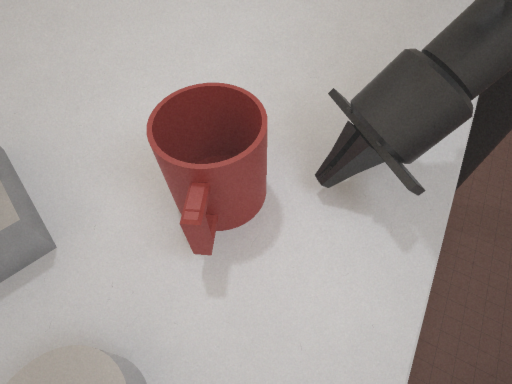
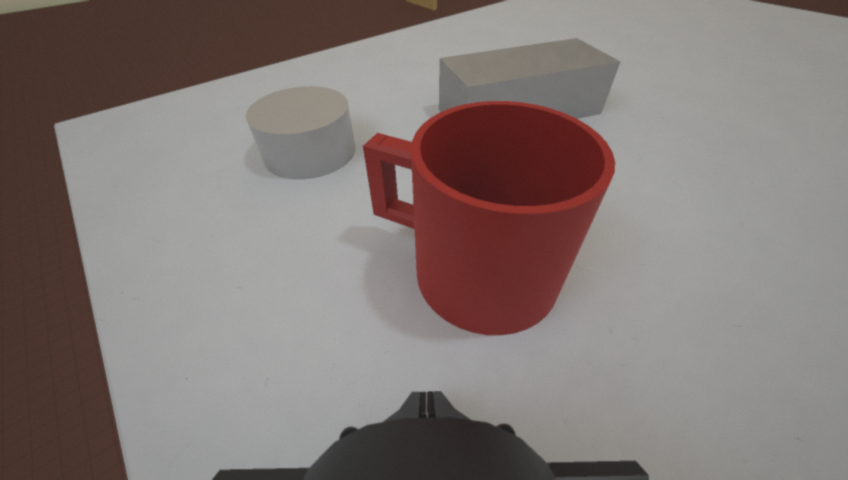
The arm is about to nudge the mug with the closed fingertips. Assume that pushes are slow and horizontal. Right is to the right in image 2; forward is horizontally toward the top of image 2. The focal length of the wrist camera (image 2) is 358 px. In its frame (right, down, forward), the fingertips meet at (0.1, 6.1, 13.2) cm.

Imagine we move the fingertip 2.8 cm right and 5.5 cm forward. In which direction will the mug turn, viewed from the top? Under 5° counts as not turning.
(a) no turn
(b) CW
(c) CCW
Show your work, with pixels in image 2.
The push goes from (426, 405) to (485, 284).
In image 2, it goes mostly up.
The center of mass is at (482, 225). Projected to the push's height, it's at (478, 250).
The push's line passes right of the center of mass.
Pushing up, right of the center of mass, turns it counterclockwise.
Answer: c

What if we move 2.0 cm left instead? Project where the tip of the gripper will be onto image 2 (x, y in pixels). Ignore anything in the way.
(373, 406)
